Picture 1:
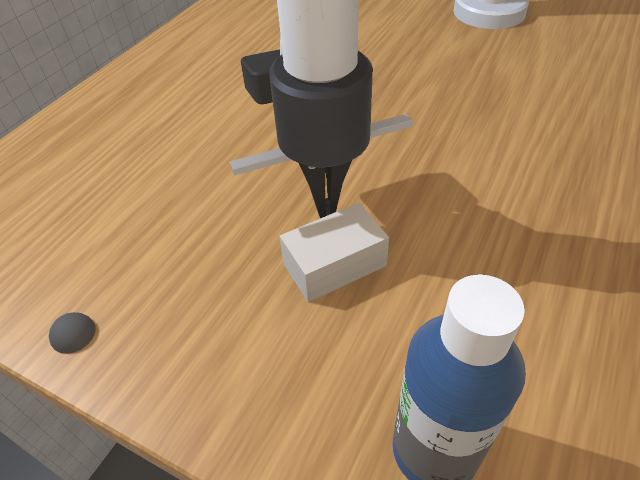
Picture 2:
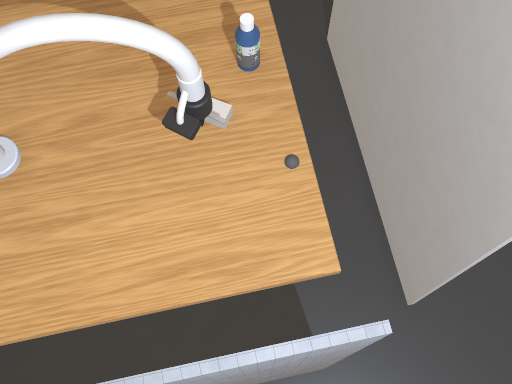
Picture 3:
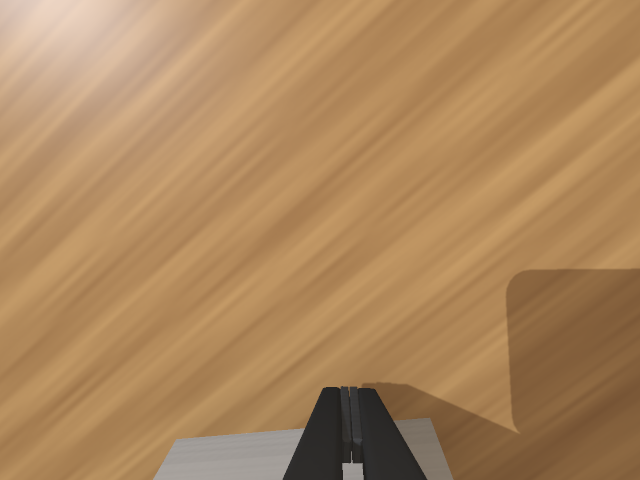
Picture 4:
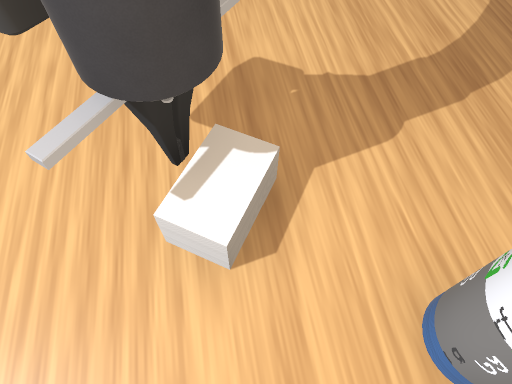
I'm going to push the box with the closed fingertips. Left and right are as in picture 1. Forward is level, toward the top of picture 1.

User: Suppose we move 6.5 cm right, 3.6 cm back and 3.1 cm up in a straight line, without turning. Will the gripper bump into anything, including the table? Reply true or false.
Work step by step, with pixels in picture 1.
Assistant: Path of the gripper's tip: [327, 216] to [417, 220]
Height above the table: 1.3 cm to 4.4 cm
After 1.5 cm, a finger hits the box at [352, 205].
Answer: true
